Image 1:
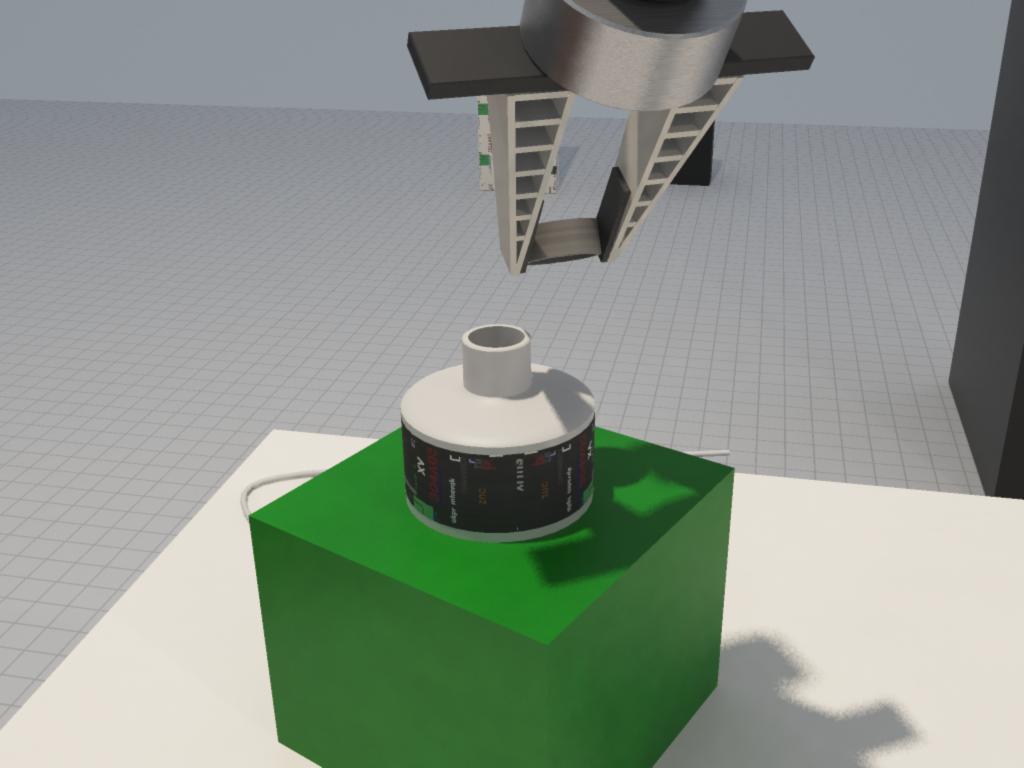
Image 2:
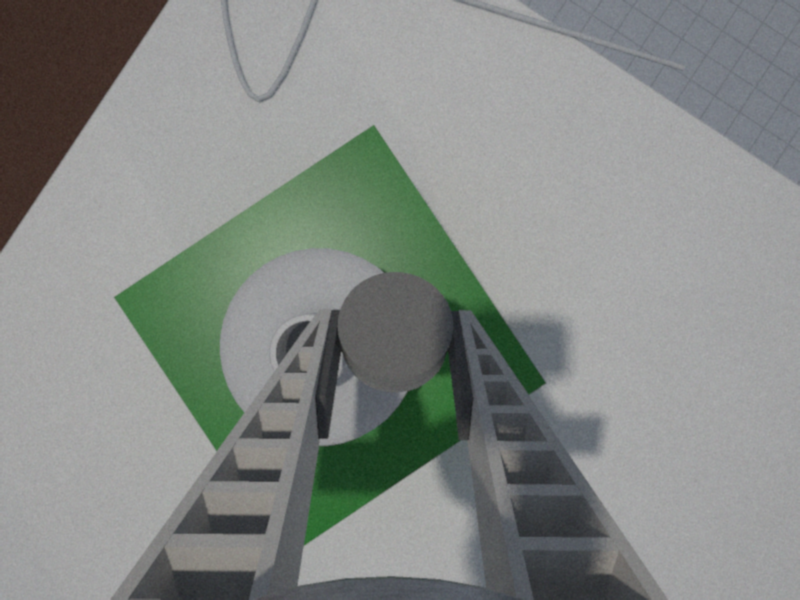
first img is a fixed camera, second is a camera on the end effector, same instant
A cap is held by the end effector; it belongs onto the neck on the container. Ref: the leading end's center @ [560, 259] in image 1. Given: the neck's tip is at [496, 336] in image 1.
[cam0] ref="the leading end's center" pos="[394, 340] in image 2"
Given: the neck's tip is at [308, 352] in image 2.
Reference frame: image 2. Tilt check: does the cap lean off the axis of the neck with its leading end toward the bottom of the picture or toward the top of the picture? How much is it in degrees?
down, 24°
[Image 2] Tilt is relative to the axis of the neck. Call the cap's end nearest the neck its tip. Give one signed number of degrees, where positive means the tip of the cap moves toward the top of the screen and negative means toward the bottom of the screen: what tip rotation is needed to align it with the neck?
24
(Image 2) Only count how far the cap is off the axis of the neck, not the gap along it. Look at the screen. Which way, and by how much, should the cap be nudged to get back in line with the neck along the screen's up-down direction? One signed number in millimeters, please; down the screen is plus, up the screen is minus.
+5.6 mm
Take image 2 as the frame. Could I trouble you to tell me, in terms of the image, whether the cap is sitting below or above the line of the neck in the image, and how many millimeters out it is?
Above, 5.6 mm
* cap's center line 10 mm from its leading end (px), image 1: [557, 232]
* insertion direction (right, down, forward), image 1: [0.01, 0.91, 0.41]
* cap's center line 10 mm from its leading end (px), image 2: [395, 327]
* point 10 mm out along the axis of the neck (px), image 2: [303, 355]
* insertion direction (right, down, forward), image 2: [-0.01, 0.01, 1.00]
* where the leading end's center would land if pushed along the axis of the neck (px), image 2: [394, 335]
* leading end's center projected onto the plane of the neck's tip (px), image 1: [560, 320]
